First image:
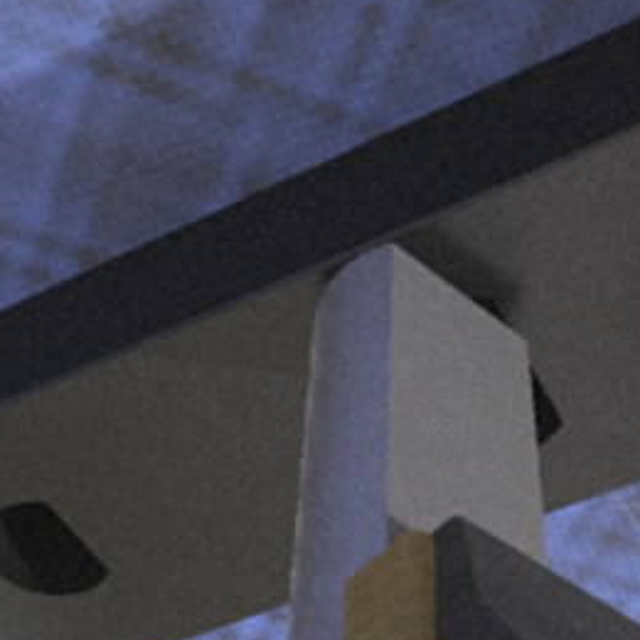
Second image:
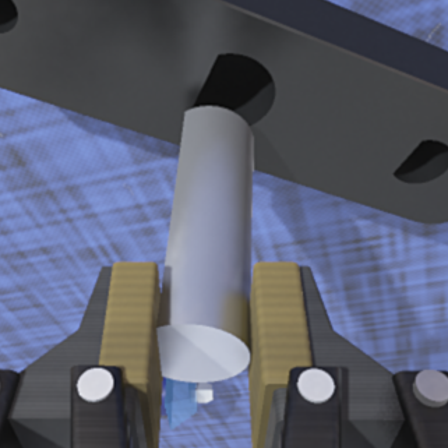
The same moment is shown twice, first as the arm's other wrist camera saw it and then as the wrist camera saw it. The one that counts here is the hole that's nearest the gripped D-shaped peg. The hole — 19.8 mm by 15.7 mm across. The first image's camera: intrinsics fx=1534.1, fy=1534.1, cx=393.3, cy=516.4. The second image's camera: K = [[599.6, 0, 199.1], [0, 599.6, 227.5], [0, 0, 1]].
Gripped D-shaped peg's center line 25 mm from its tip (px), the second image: (203, 226)
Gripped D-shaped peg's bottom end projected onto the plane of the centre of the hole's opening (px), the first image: (421, 305)
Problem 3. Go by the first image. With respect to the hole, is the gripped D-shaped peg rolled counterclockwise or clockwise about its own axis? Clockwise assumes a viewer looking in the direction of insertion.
Counterclockwise
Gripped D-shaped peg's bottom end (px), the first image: (420, 333)
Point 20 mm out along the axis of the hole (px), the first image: (473, 533)
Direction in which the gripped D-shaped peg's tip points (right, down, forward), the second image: [0.07, -0.75, 0.65]
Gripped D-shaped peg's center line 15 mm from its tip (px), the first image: (421, 439)
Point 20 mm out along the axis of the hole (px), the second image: (229, 157)
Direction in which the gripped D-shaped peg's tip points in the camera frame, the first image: [0.01, -0.66, 0.75]
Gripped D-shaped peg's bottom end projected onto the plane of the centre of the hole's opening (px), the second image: (210, 129)
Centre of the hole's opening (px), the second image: (228, 94)
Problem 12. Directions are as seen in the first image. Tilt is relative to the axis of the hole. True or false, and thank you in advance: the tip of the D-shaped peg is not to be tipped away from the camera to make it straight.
True
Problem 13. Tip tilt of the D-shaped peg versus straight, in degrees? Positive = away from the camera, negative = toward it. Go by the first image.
+2°
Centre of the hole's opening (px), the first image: (472, 385)
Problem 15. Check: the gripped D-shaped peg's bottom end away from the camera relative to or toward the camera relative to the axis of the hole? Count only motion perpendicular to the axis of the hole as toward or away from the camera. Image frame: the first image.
Toward
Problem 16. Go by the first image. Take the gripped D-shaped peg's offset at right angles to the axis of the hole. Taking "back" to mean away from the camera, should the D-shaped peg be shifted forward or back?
back
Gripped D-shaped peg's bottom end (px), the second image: (210, 140)
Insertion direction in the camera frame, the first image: [0.03, -0.68, 0.73]
